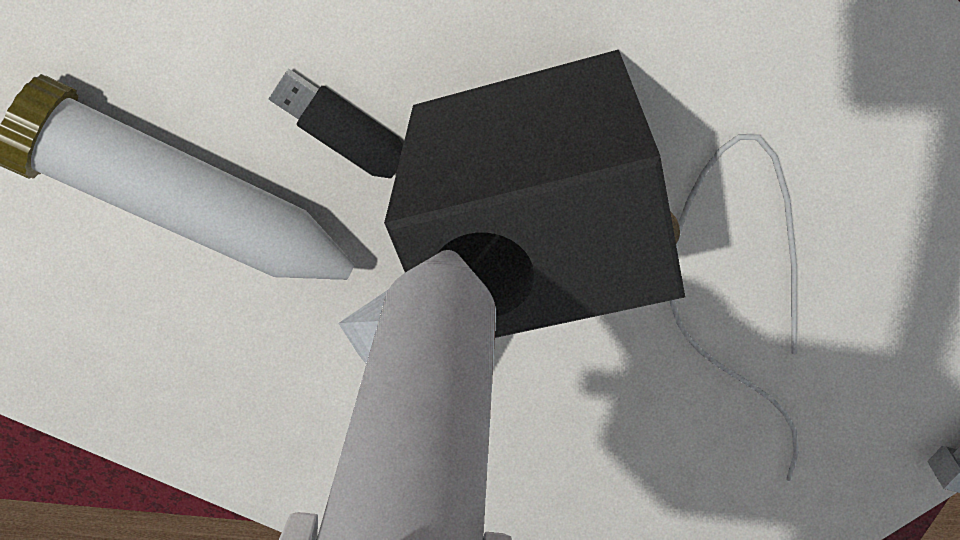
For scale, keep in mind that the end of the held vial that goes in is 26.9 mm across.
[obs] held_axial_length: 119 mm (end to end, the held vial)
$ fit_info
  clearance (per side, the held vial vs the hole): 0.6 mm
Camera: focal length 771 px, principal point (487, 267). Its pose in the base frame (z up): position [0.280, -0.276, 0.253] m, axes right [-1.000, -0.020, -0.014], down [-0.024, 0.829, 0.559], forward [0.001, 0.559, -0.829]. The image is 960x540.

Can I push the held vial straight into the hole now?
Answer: No. Tilt the held vial's back end 3° away from the camera, pivoting on its tip. Shift the held vial 9.3 mm right and 5.3 mm away from the camera. Then guide it straight in.

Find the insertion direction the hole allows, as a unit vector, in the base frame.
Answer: [0.00, 0.00, -1.00]

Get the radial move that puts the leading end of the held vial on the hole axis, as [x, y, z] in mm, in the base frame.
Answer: [-9.0, 5.8, 0.0]

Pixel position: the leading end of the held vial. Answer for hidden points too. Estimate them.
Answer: (448, 261)

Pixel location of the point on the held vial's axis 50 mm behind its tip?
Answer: (428, 382)

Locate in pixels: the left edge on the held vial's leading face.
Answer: (435, 260)

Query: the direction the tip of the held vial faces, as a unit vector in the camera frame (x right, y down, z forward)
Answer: [0.04, -0.52, 0.86]

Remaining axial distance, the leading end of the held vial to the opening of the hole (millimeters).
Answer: 1.5 mm

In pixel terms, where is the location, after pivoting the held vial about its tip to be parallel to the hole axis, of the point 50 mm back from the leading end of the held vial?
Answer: (435, 391)

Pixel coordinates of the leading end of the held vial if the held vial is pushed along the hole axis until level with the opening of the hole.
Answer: (448, 258)

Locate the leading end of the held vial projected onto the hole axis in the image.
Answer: (482, 279)
